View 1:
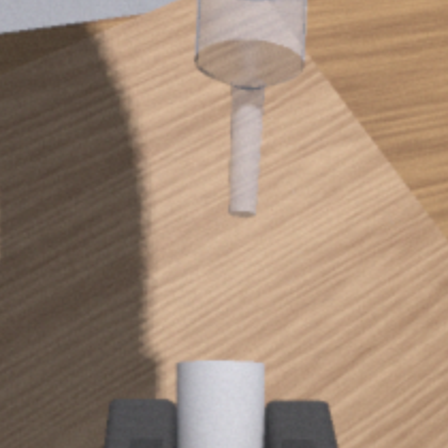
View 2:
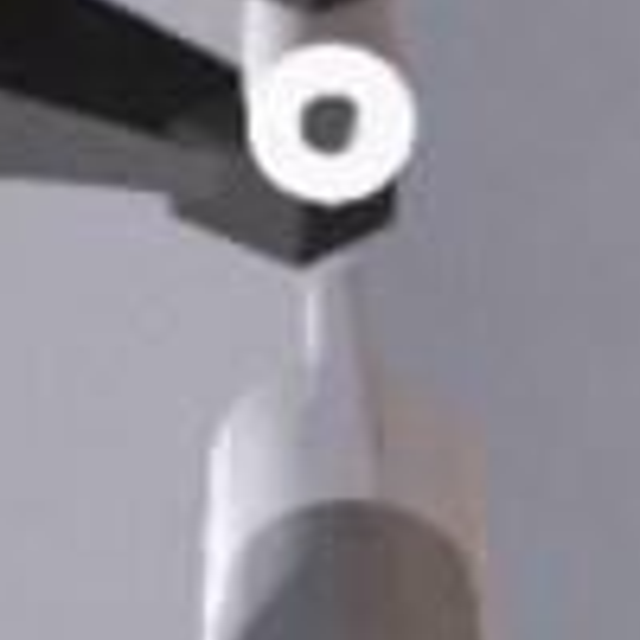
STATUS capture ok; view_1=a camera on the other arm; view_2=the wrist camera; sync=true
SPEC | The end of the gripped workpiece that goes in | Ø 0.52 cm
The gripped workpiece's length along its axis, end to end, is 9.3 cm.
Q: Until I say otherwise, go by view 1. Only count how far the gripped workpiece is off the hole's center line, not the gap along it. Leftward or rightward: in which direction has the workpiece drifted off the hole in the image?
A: Rightward

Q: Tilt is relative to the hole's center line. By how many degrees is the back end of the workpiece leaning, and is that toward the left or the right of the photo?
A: 2°, toward the right.
